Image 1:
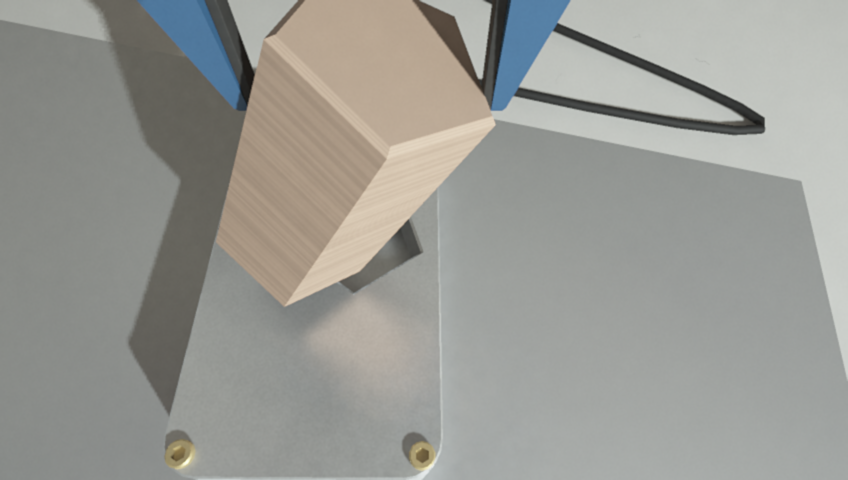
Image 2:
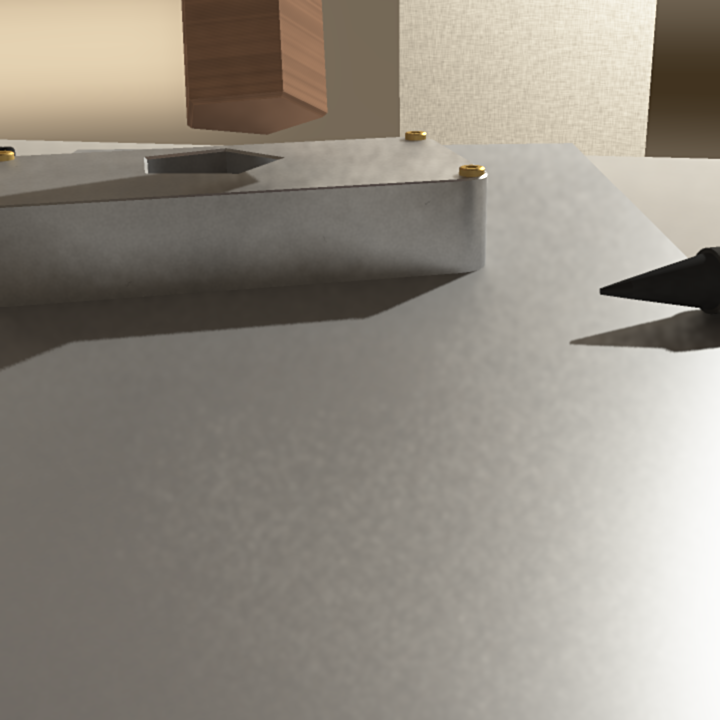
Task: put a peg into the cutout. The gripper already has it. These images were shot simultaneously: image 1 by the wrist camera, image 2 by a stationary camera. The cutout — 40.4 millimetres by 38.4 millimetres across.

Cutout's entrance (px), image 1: [358, 231]
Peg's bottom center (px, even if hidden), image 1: [294, 238]
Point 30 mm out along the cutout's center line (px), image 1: [351, 174]
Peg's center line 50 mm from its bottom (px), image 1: [350, 135]
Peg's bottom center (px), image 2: [251, 117]
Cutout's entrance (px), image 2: [208, 161]
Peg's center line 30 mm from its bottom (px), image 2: [246, 7]
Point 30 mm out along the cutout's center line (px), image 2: [200, 53]
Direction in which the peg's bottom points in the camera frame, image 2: [0.05, 1.00, -0.04]
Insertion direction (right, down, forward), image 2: [0.01, 0.93, 0.36]
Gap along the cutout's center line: 14 mm
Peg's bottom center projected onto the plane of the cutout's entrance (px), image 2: [254, 169]
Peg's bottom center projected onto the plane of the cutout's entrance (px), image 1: [302, 261]
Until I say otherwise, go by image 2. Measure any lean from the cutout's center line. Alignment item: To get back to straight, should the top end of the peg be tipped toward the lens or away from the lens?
The top end should be tipped 23° toward the lens.
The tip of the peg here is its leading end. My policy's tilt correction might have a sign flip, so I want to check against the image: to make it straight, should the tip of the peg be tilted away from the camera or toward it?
The tip should be tilted away from the camera.
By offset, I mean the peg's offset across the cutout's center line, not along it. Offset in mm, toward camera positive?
16 mm
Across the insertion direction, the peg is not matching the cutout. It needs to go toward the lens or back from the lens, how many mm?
Back from the lens, 16 mm.
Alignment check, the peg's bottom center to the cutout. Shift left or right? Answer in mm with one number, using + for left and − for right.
13
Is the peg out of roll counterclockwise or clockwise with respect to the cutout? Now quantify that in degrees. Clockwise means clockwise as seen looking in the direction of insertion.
0°
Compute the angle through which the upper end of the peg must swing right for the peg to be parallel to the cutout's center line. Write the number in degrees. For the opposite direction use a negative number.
-1
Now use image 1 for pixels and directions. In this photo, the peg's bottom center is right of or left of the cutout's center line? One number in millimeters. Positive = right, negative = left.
-19
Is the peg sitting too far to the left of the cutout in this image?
Yes
